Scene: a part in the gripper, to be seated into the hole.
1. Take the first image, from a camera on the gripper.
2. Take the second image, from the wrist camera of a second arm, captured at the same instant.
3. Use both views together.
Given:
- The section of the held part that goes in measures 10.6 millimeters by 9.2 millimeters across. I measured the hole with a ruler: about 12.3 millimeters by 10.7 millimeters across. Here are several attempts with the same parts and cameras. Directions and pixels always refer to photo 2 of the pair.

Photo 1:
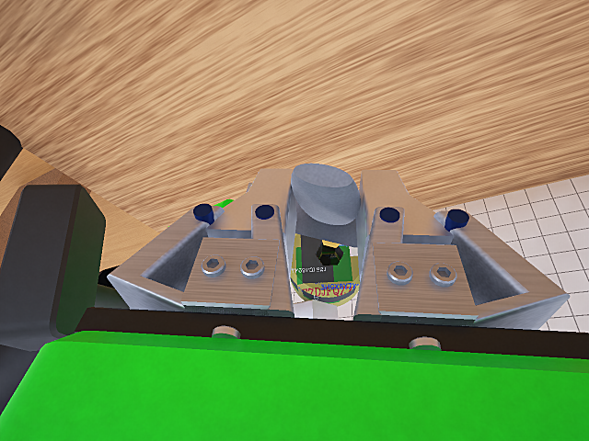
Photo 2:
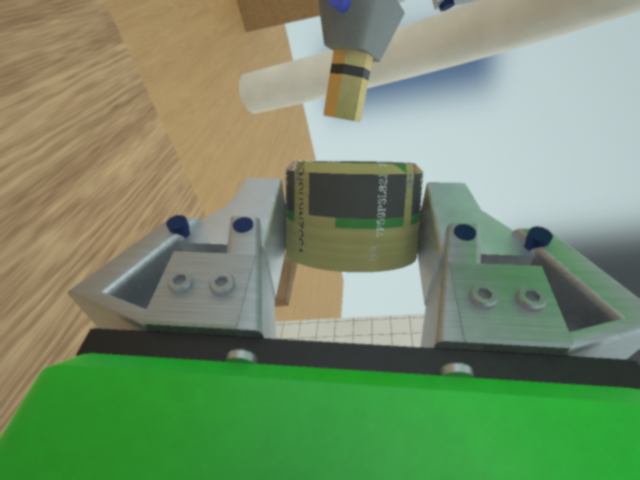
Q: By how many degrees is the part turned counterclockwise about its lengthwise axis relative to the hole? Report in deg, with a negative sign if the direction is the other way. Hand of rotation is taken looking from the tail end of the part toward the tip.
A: -18

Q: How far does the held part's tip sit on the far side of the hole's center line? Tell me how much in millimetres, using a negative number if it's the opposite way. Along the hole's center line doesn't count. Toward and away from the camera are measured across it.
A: 1.3
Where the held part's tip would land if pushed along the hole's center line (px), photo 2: [340, 161]

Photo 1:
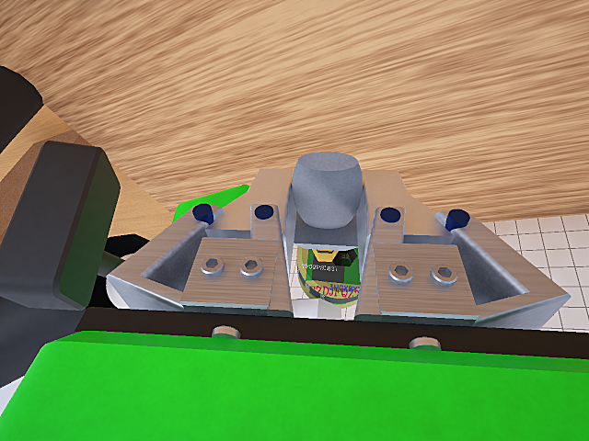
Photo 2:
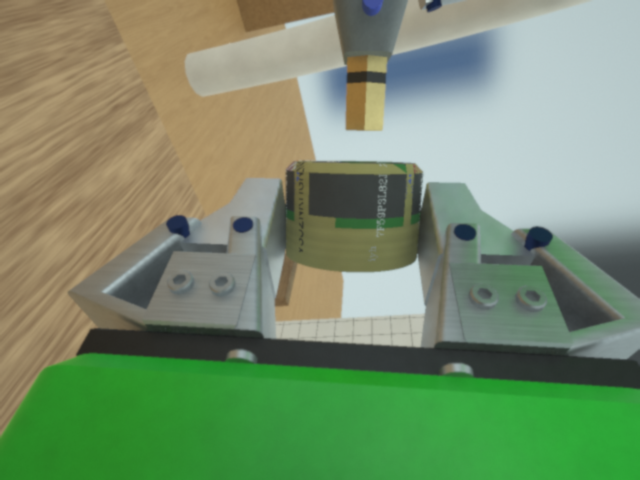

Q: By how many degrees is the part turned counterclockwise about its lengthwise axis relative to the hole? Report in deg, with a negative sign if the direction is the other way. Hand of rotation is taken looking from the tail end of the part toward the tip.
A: 1

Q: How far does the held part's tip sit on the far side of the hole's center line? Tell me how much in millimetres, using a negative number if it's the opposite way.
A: -7.9
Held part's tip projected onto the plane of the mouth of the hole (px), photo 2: [362, 162]
